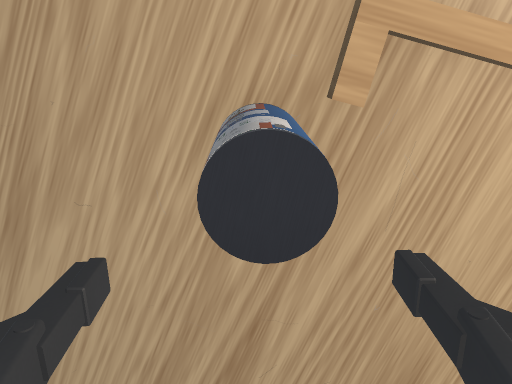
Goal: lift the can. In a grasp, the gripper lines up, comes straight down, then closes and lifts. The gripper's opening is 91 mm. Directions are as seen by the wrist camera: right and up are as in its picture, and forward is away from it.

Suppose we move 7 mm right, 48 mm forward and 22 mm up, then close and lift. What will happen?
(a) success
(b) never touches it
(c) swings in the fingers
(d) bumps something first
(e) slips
b
